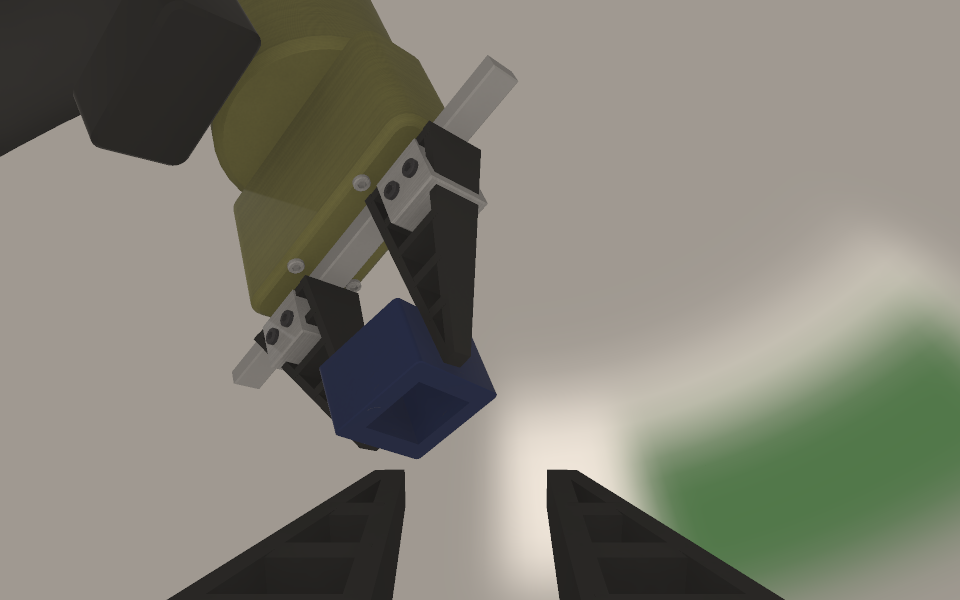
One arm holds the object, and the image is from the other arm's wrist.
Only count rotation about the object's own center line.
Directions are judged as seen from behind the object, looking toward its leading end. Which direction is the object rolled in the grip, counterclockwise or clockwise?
counterclockwise

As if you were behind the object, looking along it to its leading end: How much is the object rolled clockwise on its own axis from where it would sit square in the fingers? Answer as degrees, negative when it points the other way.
-7
